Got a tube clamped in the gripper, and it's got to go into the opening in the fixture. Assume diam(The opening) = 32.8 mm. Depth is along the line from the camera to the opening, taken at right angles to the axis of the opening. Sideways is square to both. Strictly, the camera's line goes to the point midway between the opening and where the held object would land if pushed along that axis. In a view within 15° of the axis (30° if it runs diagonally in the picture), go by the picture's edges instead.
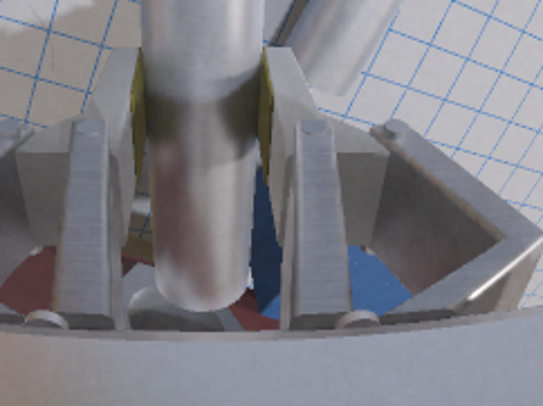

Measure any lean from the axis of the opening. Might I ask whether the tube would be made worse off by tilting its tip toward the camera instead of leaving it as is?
No
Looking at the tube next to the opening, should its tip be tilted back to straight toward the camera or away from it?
Its tip should be tilted back toward the camera.
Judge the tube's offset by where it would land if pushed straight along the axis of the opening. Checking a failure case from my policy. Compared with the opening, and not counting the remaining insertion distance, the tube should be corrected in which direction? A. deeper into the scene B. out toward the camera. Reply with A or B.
B
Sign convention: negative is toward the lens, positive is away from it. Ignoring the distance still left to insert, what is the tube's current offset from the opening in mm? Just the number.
6.0
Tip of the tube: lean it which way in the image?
Left
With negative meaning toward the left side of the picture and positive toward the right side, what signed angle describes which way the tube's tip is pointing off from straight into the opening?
+23°
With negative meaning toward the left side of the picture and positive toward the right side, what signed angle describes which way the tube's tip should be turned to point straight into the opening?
-23°
